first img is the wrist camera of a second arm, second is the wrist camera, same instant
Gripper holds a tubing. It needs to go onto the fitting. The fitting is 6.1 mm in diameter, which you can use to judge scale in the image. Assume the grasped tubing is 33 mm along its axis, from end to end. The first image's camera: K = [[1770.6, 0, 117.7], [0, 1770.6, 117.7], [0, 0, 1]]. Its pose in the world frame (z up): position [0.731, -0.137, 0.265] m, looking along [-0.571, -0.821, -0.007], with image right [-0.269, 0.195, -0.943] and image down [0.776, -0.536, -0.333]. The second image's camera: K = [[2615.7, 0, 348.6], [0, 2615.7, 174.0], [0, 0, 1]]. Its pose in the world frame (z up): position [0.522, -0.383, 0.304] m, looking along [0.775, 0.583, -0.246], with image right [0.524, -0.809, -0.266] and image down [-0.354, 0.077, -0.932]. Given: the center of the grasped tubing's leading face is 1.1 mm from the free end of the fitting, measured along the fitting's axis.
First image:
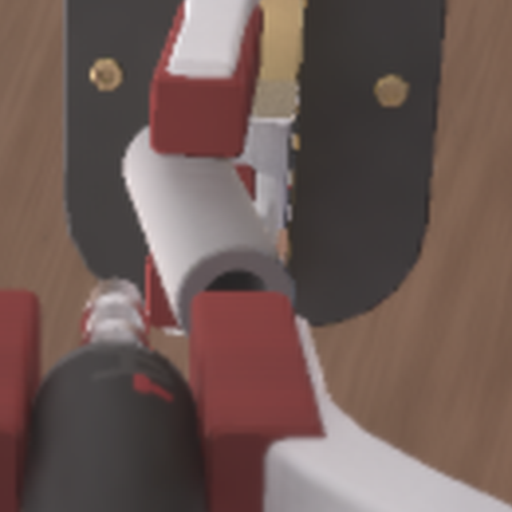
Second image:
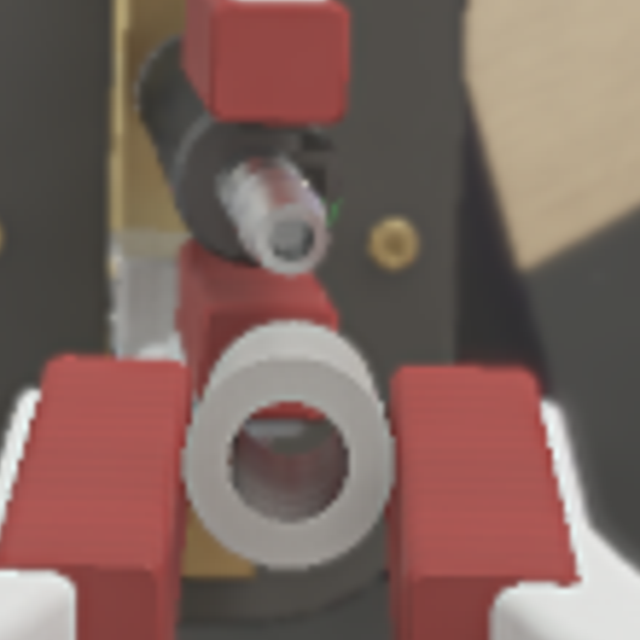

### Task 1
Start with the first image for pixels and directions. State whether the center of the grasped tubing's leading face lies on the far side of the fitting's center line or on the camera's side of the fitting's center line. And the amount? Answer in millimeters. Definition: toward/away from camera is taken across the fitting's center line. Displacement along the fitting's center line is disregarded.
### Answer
1 mm to the far side
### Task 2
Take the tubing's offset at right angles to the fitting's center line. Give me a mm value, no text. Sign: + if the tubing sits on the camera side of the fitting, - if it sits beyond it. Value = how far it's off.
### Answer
-1
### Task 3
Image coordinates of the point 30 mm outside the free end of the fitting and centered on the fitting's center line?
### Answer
(116, 205)
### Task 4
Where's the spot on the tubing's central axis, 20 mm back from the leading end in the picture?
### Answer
(196, 214)
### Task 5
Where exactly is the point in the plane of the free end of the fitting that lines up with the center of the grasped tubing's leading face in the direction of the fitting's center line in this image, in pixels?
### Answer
(236, 306)
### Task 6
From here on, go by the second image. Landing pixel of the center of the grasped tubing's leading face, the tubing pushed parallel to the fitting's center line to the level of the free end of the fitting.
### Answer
(288, 402)
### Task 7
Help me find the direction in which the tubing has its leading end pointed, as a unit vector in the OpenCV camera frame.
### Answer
[-0.02, 0.00, 1.00]
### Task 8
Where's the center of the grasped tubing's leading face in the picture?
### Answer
(290, 406)
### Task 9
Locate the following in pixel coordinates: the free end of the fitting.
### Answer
(291, 239)
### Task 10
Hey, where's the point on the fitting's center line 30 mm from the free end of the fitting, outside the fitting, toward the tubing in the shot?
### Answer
(347, 332)
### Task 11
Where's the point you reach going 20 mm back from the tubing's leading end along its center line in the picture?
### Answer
(289, 437)
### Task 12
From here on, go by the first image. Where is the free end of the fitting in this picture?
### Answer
(115, 303)
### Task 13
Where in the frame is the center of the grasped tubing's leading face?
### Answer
(235, 302)
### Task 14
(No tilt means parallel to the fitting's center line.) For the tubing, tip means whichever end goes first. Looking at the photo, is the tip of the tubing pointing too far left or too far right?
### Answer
It's pointing too far right.
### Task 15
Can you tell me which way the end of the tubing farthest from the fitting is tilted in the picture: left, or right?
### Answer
Left
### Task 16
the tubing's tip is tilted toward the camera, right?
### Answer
no
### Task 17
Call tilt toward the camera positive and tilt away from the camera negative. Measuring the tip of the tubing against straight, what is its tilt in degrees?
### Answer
-7°
